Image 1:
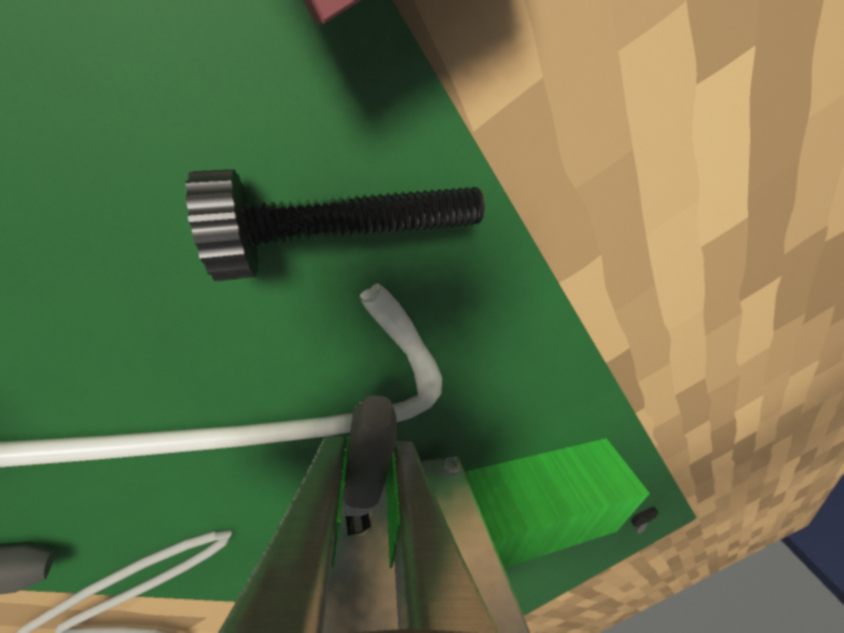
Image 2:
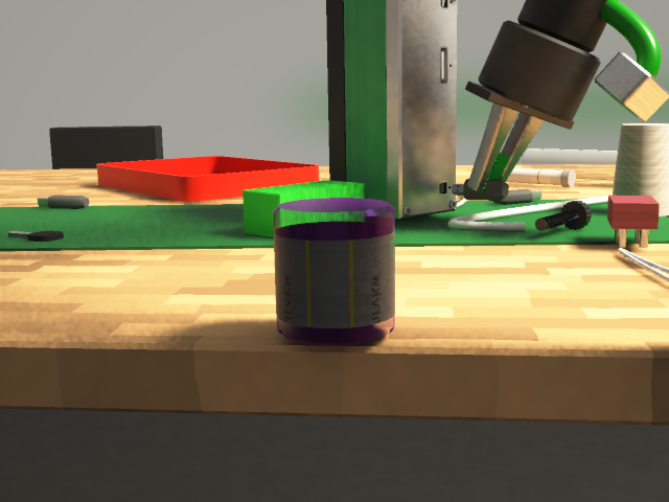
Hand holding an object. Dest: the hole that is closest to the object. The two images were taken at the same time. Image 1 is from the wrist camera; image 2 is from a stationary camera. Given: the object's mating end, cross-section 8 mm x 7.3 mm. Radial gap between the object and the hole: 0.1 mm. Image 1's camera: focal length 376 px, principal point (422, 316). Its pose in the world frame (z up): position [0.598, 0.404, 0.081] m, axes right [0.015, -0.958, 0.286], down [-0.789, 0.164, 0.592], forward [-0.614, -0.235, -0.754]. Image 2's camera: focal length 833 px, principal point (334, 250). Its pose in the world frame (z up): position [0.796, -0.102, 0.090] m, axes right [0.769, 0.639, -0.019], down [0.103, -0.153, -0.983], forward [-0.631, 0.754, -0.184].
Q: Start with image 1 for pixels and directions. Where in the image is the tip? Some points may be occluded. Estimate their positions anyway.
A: (358, 502)
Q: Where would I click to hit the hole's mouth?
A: (357, 520)
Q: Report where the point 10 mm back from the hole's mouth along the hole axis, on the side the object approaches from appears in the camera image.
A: (361, 503)
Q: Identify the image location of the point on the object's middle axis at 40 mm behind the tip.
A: (374, 423)
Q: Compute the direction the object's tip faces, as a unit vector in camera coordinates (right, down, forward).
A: [-0.20, 0.77, 0.61]
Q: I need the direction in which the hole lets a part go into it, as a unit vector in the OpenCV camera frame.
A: [-0.20, 0.81, 0.56]
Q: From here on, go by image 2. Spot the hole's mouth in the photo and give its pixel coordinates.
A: (443, 188)
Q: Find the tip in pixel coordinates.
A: (455, 189)
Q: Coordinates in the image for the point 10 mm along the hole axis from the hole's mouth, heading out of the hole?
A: (453, 189)
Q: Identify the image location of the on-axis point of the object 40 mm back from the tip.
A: (500, 189)
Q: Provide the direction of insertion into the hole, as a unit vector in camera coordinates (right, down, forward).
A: [-0.63, -0.13, 0.76]
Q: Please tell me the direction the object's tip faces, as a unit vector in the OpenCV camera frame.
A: [-0.64, -0.07, 0.76]
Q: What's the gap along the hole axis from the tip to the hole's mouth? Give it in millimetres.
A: 10.6 mm
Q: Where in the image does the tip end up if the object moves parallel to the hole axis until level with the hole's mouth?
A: (444, 188)
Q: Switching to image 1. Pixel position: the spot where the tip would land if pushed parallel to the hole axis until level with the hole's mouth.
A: (354, 520)
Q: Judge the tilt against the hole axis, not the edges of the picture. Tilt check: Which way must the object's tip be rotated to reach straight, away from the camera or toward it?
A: The tip must be rotated 4° toward the camera.
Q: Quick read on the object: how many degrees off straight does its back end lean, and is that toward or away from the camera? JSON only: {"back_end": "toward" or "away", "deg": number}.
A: {"back_end": "toward", "deg": 4}
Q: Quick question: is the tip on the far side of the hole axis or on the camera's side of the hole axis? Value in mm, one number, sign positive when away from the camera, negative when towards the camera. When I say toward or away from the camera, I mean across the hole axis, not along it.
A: -0.3
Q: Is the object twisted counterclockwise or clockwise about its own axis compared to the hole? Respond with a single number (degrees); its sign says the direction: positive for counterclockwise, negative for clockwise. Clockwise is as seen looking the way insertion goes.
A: -14
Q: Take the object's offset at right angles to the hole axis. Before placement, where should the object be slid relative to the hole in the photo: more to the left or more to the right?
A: It should be slid more to the right.
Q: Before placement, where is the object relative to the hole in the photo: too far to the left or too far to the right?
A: It's too far to the left.
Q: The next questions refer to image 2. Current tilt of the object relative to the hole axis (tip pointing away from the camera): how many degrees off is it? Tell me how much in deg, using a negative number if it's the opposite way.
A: 0
